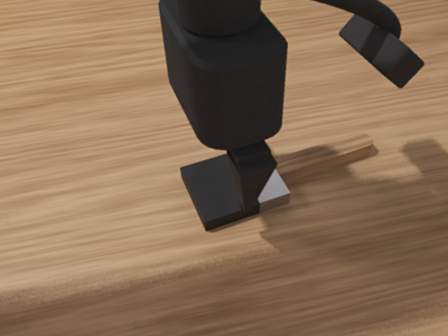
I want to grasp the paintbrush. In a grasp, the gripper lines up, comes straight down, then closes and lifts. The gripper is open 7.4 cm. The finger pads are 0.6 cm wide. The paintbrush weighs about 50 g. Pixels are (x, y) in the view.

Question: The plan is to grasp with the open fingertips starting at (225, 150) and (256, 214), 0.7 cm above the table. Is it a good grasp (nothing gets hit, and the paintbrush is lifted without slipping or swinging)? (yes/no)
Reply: yes
